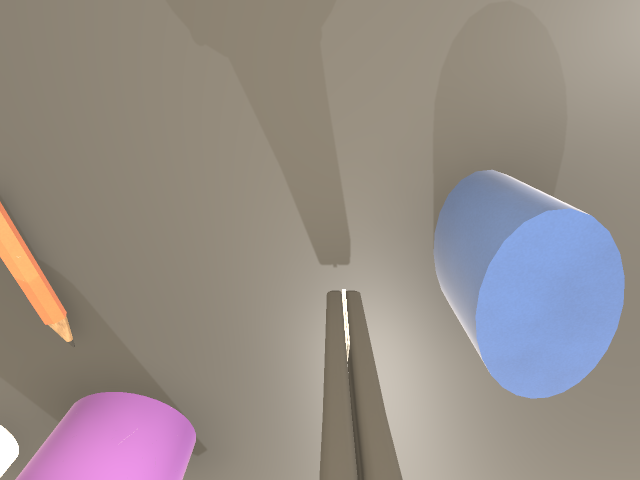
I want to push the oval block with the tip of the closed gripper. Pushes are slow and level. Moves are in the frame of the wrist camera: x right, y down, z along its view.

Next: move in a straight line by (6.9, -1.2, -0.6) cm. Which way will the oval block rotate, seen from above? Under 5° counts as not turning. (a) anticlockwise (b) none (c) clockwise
b

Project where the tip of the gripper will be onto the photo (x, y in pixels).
(508, 273)

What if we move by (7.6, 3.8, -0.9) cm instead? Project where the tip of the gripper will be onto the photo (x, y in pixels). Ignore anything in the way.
(528, 393)

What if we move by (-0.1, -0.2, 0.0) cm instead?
(339, 294)

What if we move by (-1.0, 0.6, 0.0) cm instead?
(320, 311)

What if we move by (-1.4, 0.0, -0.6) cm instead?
(309, 300)
